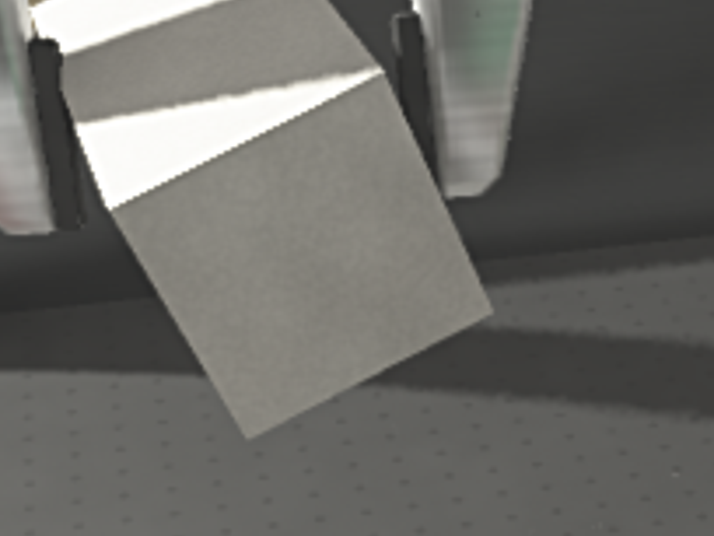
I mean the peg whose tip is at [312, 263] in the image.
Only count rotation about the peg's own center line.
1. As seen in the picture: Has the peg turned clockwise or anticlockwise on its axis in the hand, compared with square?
Anticlockwise
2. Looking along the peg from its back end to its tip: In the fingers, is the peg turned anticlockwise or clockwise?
Clockwise
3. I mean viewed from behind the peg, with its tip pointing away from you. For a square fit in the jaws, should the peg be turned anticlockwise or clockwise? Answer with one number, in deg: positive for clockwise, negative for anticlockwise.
-19
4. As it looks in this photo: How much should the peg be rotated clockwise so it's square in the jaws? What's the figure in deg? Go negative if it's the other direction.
19
